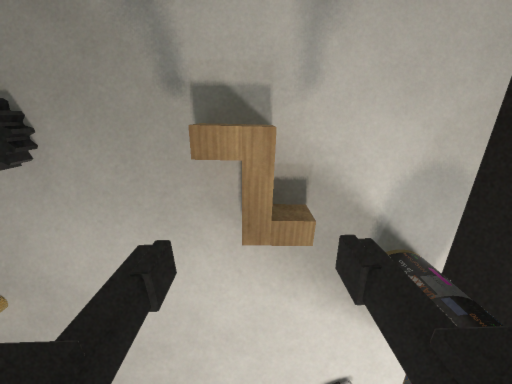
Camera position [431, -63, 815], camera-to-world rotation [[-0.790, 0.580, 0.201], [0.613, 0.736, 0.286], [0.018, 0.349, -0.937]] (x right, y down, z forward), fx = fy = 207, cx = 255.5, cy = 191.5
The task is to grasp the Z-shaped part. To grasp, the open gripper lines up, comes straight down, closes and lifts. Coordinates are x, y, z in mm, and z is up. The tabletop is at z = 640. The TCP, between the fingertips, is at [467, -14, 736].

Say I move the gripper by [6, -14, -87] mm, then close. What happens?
It's held firmly, and lifts cleanly.
